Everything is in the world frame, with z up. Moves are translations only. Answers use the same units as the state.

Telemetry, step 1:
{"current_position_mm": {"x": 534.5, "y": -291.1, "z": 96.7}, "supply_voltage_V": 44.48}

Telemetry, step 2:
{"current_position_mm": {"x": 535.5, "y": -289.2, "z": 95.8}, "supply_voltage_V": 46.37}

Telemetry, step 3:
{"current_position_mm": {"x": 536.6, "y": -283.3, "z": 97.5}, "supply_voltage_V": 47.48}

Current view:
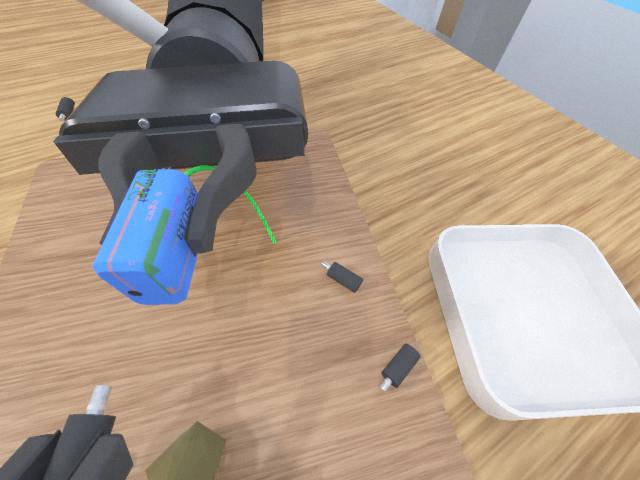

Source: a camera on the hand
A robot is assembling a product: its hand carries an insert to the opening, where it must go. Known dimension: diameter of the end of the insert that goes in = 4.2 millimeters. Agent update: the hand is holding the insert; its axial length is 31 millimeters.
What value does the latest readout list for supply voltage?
47.48 V

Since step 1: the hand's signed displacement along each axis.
{"x": 2.1, "y": 7.8, "z": 0.8}
